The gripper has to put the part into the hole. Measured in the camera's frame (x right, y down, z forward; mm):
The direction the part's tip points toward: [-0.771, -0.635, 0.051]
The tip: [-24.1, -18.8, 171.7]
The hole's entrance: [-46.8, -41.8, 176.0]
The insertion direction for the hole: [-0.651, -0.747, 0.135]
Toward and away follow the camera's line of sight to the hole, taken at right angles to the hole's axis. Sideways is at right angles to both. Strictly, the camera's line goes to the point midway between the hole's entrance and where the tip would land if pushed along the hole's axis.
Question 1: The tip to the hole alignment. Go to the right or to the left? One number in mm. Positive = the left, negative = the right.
2.0

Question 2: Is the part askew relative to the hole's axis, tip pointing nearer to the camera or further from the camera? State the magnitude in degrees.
Nearer, 4°

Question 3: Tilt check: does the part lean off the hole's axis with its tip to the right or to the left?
Left
